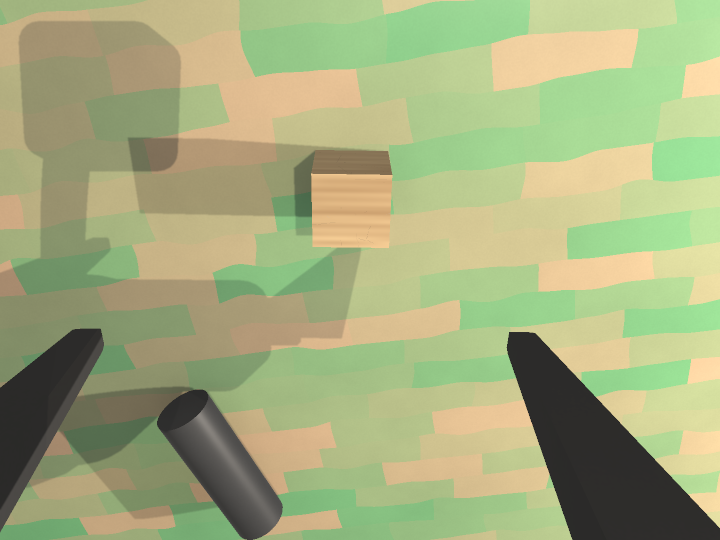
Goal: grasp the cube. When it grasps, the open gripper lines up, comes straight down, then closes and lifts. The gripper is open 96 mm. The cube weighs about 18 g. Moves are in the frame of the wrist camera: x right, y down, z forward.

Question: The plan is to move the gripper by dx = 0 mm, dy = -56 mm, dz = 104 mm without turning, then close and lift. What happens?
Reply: It's held firmly, and lifts cleanly.

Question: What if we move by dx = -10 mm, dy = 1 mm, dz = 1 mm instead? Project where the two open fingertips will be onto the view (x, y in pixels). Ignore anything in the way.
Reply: [62, 340] and [464, 343]

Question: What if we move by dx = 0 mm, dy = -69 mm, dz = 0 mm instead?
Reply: [102, 43] and [507, 49]

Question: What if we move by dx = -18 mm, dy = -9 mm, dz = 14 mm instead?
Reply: [55, 296] and [425, 299]

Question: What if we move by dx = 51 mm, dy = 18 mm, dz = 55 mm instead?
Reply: [329, 372] and [621, 374]
